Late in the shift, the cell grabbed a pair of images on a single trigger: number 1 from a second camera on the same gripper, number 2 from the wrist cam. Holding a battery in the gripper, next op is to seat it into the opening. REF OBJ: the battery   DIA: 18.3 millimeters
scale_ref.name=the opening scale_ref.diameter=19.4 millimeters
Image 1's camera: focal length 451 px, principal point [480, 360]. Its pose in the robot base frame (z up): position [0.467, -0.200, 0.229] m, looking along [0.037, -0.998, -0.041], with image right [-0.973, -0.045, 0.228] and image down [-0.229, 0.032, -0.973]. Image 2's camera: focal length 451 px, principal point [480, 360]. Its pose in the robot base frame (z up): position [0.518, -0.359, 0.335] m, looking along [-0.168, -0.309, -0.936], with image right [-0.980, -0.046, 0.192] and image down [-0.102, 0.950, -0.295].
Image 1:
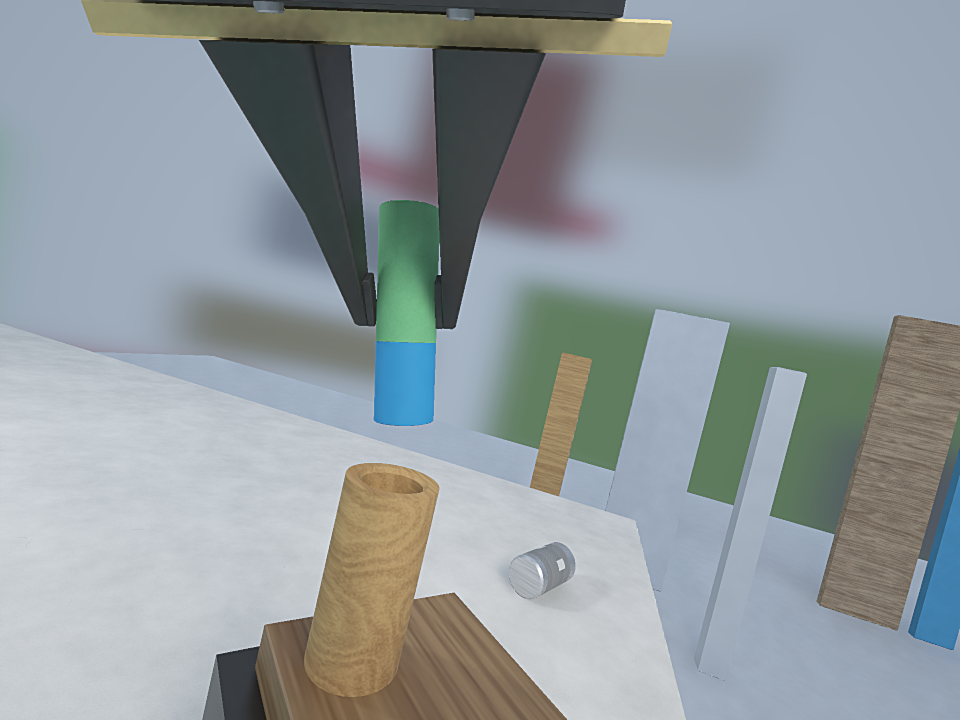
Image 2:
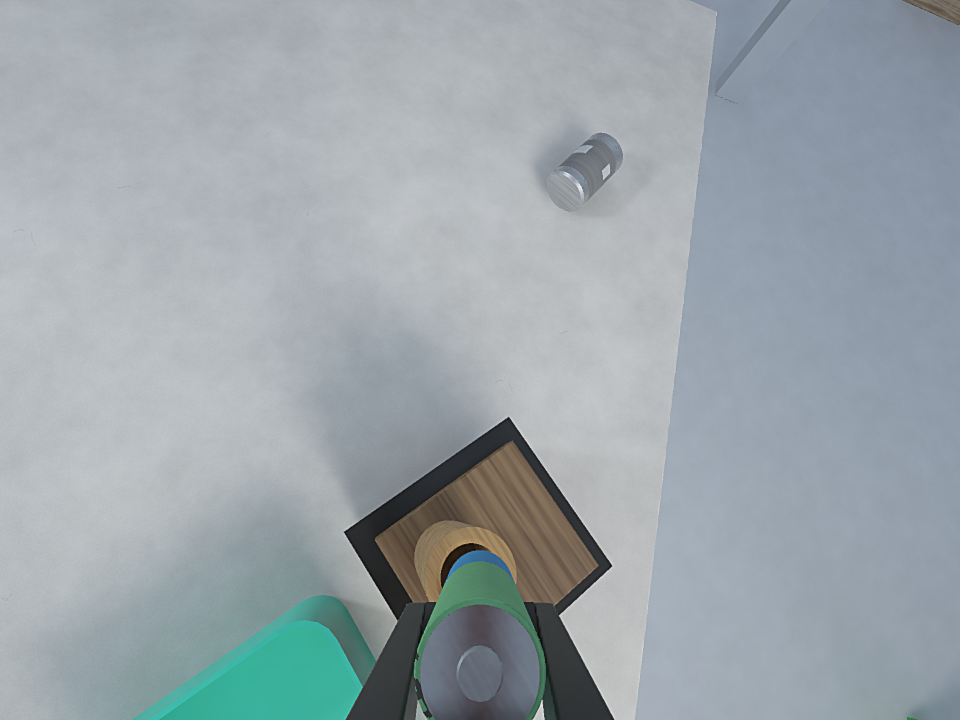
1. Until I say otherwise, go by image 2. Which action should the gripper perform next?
Swing the battery's rear end 11 degrees right, pivoting on its leading end. Shift the battery 0.9 mm right. Then push it straight in.
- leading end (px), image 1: [403, 420]
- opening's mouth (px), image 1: [393, 479]
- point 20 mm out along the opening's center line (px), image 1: [407, 417]
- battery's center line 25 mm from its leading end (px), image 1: [406, 340]
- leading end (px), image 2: [480, 586]
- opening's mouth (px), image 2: [471, 576]
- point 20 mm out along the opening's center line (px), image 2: [484, 587]
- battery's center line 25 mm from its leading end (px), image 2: [480, 606]
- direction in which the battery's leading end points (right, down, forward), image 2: [0.00, 0.30, 0.95]
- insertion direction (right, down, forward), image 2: [-0.19, 0.30, 0.94]
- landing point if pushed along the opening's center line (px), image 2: [468, 575]
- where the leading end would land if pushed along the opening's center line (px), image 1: [390, 478]
